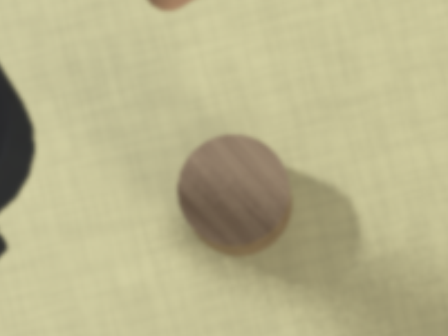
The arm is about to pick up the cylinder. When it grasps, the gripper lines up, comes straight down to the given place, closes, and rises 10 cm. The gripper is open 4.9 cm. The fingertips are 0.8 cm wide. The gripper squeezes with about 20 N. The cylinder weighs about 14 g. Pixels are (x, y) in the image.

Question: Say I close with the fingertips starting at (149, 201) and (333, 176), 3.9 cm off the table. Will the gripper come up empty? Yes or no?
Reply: Yes
